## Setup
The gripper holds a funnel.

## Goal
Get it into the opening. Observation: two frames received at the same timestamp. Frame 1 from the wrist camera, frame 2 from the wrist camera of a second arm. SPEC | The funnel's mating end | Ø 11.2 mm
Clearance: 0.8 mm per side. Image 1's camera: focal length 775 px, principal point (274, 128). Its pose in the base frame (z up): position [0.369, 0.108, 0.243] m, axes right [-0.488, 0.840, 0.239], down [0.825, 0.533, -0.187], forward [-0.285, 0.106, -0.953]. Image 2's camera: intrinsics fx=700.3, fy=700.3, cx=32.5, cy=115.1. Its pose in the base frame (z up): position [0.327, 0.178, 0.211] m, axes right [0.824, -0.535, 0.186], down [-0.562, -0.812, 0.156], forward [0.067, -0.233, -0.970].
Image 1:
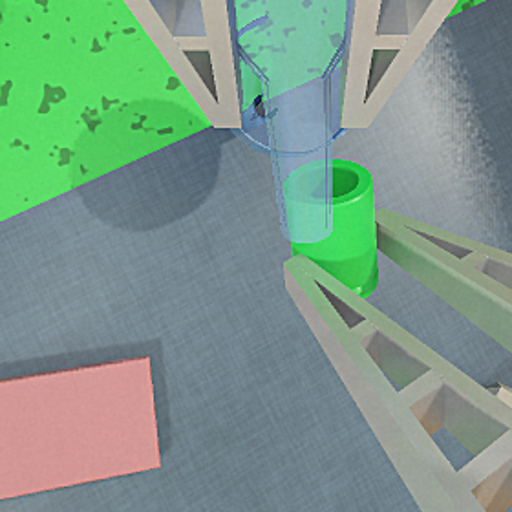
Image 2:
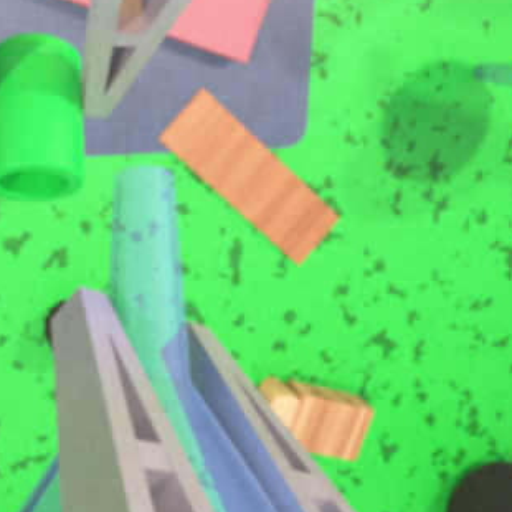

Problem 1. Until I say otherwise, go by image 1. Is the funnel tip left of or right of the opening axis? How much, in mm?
4.8 mm left

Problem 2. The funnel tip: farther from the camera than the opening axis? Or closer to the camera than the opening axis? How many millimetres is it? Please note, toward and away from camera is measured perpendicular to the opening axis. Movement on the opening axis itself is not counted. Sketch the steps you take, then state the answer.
Image 1: tip at (306, 228), opening at (327, 181)
Image 2: tip at (143, 176), opening at (32, 184)
Let g be the gap along the axis, d the offset away from image 1's camera, and s the offset to the right in image 1
s ≈ -4.8 mm
In image 1 it looks -7.9 mm out along the axis: 0.84 g + 0.54 d + 0.01 s = -7.9
In image 2 it looks 16.9 mm across the axis (right is positive): -0.57 d - 0.82 s = 16.9
Solving: g = 5.3 mm, d = -22.7 mm
Answer: 22.7 mm closer

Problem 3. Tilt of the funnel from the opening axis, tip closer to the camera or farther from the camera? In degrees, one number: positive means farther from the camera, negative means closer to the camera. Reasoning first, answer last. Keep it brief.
If it were straight, the funnel would be seen about 54° from end-on
It's seen about 56° from end-on
Its rear end leans 56 - 54 = 2° farther from the camera, so its tip points closer to the camera
Answer: -2
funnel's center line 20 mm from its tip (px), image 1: (299, 126)
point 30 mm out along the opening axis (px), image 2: (31, 365)
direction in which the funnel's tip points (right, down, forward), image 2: [0.05, -0.89, 0.45]
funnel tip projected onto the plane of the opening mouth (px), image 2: (141, 147)
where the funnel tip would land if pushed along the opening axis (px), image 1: (309, 251)

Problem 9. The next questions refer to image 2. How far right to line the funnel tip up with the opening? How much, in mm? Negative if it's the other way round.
-18.0

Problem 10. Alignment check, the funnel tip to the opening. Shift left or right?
left
